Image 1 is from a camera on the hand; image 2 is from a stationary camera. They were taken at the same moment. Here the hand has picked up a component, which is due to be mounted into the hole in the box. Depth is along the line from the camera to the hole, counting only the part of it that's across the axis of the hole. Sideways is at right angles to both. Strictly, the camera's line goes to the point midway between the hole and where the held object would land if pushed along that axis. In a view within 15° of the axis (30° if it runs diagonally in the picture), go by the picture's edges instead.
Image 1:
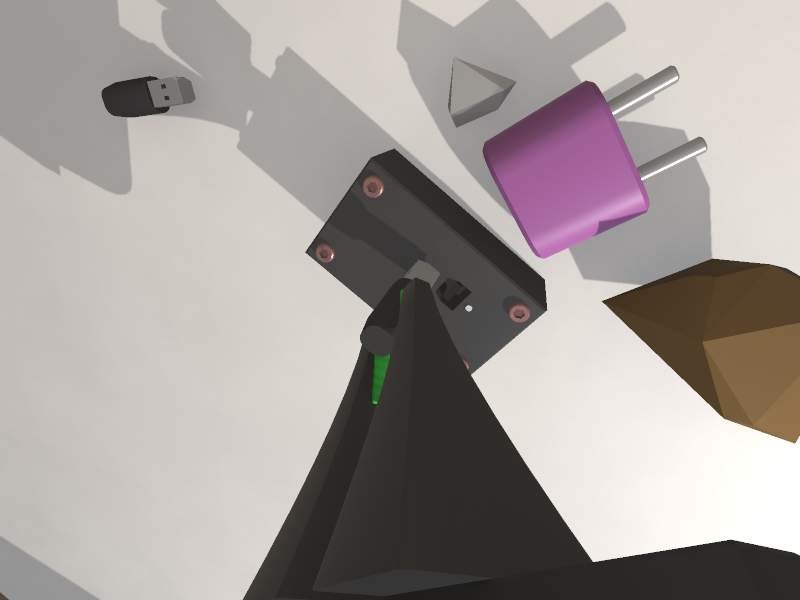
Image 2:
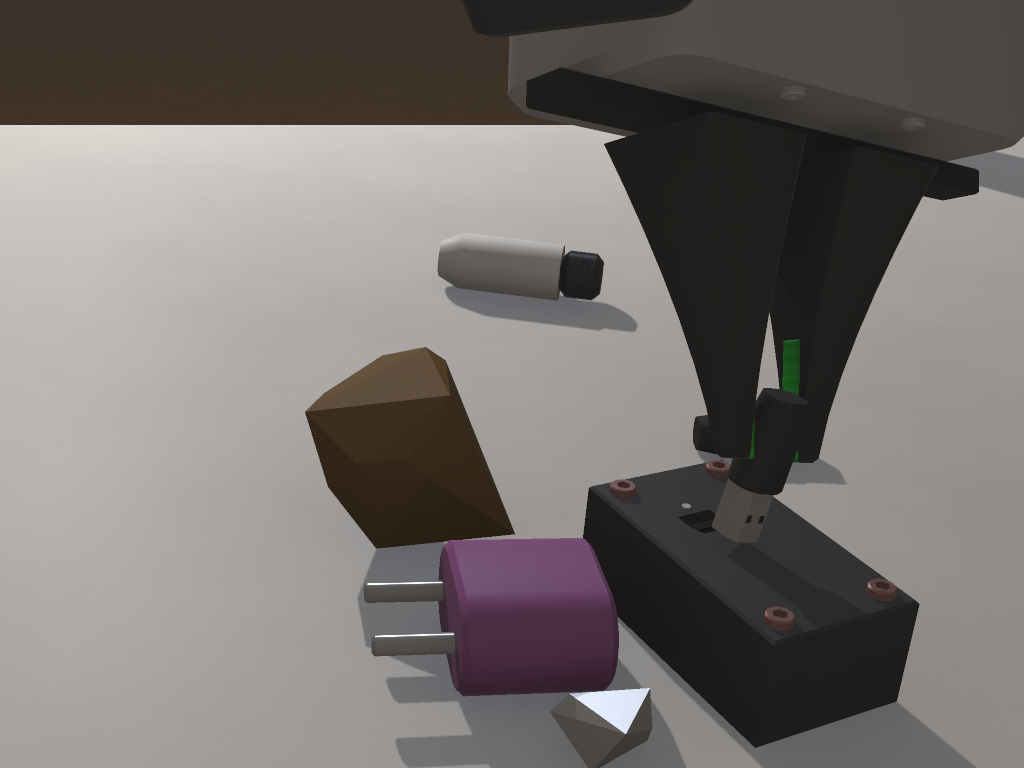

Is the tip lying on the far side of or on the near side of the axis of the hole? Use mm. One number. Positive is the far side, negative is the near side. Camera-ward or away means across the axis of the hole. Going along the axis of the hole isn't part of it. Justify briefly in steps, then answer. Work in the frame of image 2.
Image 2: tip at (735, 535), hole at (704, 521)
Image 1: tip at (423, 272), hole at (451, 293)
Let g be the gap along the axis, d the offset away from image 2's camera, and s the offset to the right in image 2
s ≈ 6.9 mm
In image 2 it looks -1.8 mm out along the axis: 0.88 g + 0.48 d - 0.01 s = -1.8
In image 1 it looks -2.5 mm out along the axis: 0.42 g + 0.8 d + 0.42 s = -2.5
Solving: g = 2.4 mm, d = -8.0 mm
Answer: -8.0
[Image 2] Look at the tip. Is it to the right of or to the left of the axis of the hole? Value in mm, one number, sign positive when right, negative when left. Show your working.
Tip at (735, 535), hole at (704, 521)
Gap along the axis ≈ 2.5 mm
Pushed straight in, it lands at (734, 545)
Its miss has a component of 32.8 px right
Scale that way ≈ 4.71 px/mm
Offset = 32.8 / 4.71 = 7.0 mm
Answer: 7.0
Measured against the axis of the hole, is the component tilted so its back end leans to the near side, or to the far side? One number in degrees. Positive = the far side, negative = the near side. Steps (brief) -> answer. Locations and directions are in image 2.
If it were straight, the component would be seen about 61° from end-on
It's seen about 71° from end-on
Its back end leans 71 - 61 = 10° to the far side, so its tip points to the near side
Answer: 10
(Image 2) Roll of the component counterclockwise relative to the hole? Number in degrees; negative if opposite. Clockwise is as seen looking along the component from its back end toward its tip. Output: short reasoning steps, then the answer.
Across its tip, its midline runs from (725, 527) to (746, 543)
Matched to the hole, that would run from (725, 527) to (746, 543)
So it's rolled about 0°
Answer: 0
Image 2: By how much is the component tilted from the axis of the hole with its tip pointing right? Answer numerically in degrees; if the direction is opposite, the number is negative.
-10
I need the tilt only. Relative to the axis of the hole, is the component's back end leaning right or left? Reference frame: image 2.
right
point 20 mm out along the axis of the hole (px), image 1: (439, 323)
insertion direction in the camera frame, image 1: [0.26, -0.41, 0.87]
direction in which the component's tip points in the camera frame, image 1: [0.38, -0.56, 0.74]
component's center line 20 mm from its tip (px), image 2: (766, 449)
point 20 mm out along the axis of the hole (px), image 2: (717, 440)
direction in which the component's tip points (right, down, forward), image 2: [-0.27, 0.92, 0.28]
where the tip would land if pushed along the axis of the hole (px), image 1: (425, 269)
